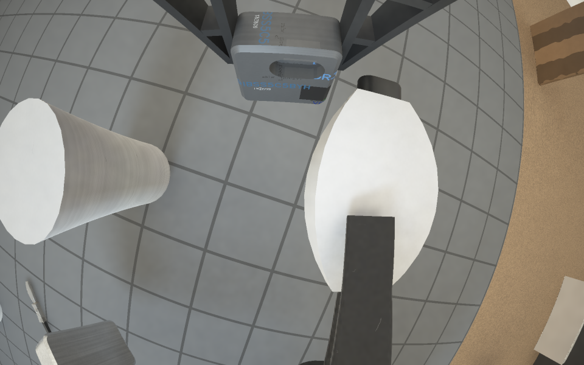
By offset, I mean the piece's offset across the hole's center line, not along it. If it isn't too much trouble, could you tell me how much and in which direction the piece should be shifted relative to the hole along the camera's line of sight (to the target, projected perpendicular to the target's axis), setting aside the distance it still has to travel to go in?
7 mm toward the camera
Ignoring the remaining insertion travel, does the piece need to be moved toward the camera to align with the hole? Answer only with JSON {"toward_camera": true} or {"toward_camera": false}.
{"toward_camera": true}
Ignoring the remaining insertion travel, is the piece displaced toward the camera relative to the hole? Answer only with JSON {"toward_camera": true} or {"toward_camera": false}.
{"toward_camera": false}
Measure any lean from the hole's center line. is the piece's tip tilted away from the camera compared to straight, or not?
no
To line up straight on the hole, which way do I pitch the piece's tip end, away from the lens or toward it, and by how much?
Away from the lens, 6°
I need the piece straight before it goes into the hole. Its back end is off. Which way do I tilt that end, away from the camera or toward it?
Toward the camera.
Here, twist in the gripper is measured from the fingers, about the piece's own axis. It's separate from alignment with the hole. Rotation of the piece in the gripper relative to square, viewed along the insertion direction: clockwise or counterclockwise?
Clockwise
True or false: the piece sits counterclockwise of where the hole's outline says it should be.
False.
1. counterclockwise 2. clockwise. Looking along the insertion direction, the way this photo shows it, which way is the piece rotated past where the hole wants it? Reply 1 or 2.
2
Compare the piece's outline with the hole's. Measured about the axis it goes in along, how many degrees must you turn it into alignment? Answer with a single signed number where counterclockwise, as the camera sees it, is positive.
+4 degrees
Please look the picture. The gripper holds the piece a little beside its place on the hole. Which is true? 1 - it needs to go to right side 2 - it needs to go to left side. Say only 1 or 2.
2
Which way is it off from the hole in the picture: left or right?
Right
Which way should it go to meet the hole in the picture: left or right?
Left
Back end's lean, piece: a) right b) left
b
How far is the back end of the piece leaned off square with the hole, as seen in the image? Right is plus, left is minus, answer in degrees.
-6°
